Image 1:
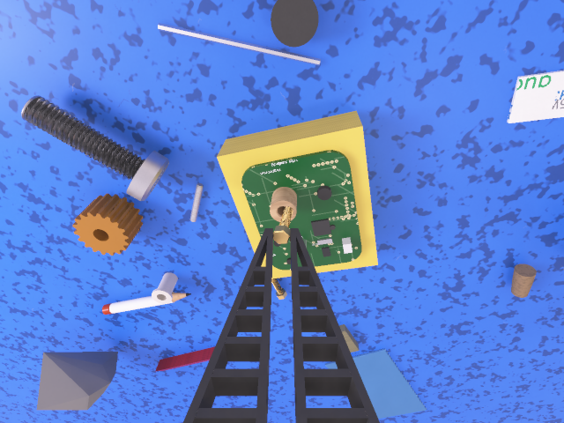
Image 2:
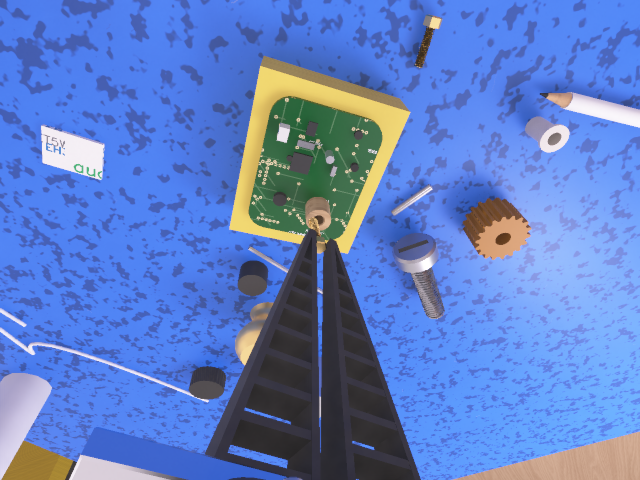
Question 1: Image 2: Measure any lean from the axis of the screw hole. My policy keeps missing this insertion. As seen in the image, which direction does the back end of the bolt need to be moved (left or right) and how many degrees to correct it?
Left, 5 degrees
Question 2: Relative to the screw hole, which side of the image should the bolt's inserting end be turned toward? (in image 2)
Right
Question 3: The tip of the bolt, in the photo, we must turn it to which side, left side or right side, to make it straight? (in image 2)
right
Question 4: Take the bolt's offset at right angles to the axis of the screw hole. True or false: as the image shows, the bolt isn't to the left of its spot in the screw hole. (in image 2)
False
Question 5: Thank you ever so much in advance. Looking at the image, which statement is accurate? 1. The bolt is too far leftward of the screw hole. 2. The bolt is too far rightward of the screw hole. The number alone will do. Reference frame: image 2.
1
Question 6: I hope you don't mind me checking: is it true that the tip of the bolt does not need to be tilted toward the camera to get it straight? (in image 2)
Yes
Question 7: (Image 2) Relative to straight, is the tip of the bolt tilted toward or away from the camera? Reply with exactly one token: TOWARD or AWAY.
TOWARD
